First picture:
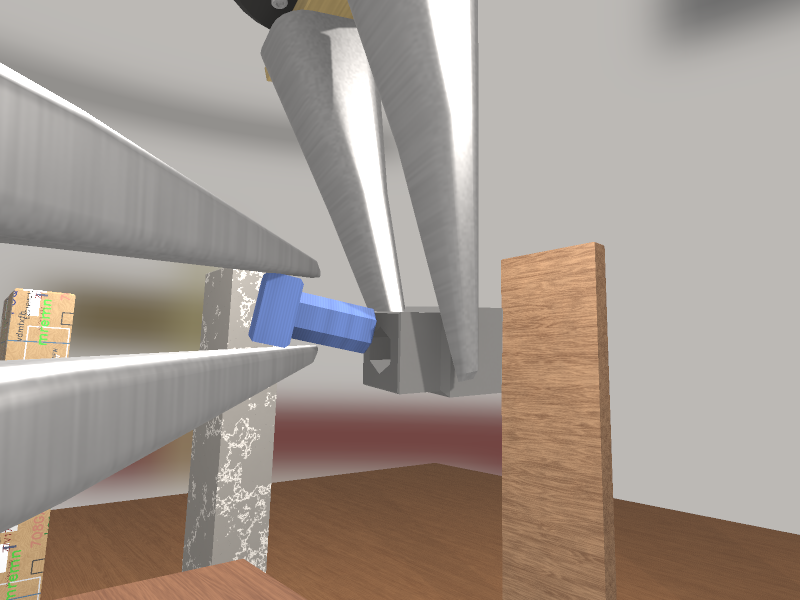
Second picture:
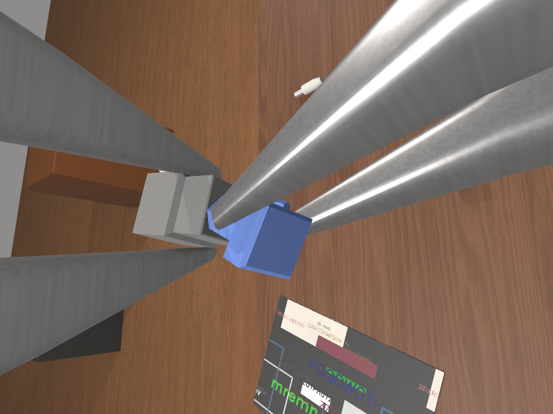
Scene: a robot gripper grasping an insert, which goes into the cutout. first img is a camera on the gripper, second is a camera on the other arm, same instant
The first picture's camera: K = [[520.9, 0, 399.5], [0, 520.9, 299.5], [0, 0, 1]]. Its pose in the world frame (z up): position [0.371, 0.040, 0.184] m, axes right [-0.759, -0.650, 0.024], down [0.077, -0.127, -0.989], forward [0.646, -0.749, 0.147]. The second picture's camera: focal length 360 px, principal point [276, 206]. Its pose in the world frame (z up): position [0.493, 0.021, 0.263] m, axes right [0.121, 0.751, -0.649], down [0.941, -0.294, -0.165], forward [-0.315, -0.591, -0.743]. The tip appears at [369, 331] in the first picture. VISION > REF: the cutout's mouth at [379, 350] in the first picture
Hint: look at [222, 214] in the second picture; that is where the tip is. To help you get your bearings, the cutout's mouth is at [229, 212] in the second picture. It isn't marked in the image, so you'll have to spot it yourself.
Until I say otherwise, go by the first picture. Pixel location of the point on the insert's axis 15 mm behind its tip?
[310, 318]

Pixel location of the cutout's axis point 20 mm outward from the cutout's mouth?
[303, 352]

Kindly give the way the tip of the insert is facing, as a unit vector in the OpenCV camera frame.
[0.94, 0.23, 0.27]

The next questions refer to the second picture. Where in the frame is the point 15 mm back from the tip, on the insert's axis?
[250, 228]

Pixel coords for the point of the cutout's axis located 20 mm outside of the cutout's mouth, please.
[283, 214]

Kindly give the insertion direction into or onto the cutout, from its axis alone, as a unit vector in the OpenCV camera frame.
[-0.80, -0.01, 0.60]

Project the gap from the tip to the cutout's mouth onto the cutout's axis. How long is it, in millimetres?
1.9 mm

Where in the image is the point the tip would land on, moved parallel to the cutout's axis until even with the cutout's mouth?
[218, 214]

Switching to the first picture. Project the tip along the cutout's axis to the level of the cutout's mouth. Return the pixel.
[376, 331]

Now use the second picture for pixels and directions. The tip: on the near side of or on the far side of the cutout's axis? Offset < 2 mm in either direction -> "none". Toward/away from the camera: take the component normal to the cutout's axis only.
Near side

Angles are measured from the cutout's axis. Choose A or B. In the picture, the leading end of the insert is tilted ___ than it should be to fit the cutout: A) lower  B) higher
B

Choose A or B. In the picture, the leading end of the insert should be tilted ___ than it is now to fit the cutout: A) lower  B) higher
A

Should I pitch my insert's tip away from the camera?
No.

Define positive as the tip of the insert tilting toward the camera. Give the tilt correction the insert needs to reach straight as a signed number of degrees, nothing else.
16
